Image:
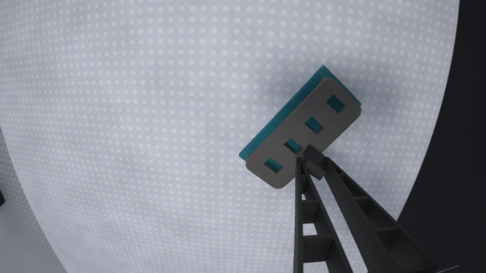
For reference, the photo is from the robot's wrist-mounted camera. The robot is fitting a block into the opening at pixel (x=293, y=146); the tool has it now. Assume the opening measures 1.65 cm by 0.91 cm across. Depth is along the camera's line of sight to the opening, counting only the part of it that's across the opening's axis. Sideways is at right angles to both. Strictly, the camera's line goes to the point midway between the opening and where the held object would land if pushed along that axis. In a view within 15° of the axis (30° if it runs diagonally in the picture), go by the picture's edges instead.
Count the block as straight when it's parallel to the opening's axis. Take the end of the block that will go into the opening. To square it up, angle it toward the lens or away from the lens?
Toward the lens
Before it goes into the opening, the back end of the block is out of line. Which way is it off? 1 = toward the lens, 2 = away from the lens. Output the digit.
1
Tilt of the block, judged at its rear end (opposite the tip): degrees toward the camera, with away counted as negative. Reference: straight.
12°
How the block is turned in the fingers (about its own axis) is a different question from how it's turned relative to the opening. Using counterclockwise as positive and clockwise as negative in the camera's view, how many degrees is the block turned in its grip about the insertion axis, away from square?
-31°
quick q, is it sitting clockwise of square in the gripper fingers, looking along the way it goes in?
yes
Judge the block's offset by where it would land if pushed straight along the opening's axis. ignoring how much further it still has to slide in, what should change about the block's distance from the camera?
make it closer
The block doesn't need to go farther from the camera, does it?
No, it doesn't.
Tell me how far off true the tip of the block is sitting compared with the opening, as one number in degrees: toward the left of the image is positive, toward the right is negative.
-7°
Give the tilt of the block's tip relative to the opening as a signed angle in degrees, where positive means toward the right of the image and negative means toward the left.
+7°
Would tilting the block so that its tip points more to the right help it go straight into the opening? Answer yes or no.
no
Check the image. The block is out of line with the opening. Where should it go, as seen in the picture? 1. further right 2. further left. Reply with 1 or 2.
2
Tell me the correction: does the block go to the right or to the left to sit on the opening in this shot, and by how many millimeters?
To the left, 15 millimeters
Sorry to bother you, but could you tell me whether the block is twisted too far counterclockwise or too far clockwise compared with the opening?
Counterclockwise
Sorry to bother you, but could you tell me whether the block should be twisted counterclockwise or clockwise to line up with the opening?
Clockwise
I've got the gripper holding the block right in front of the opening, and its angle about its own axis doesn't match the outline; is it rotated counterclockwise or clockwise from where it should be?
It's rotated 10° counterclockwise from where it should be.
